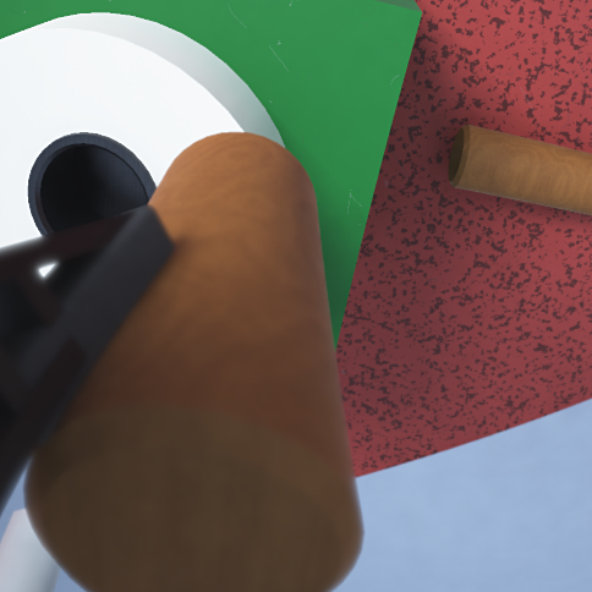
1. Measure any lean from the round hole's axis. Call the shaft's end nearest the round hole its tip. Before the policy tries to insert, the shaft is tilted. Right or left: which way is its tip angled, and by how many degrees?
Left, 6 degrees
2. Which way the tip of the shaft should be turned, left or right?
It should be turned to the right.
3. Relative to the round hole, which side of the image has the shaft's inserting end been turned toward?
Left
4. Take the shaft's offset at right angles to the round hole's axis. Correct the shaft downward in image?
Yes
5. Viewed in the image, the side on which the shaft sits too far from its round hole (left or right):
Right
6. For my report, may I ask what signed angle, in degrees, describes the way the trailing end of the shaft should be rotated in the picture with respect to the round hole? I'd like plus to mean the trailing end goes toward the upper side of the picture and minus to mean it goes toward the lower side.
-2°
